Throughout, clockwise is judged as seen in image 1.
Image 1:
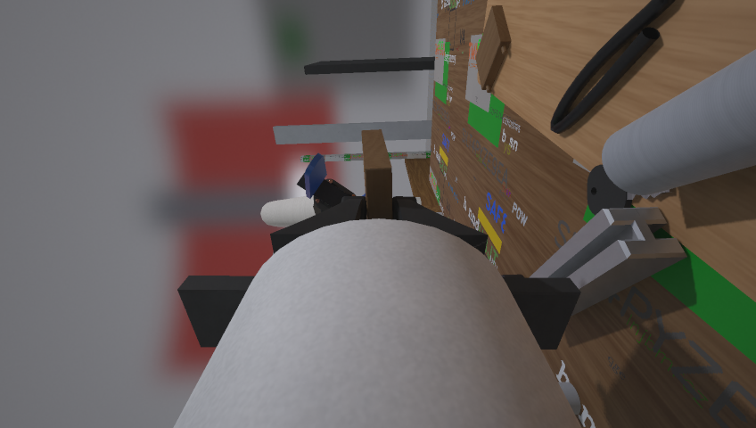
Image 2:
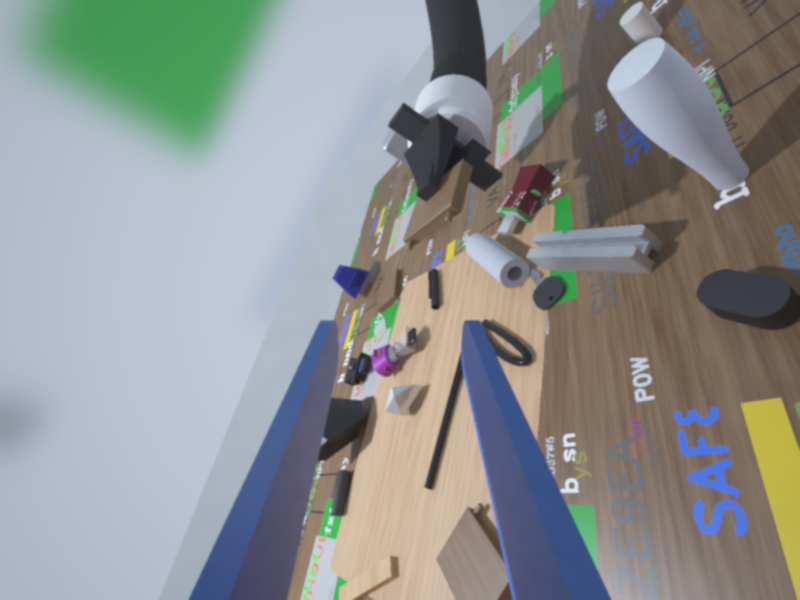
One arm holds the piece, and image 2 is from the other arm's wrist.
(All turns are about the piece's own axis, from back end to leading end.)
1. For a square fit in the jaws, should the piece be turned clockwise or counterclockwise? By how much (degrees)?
2.1° clockwise

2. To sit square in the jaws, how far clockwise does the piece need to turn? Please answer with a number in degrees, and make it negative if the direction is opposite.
2.1

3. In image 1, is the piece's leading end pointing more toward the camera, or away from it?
Away
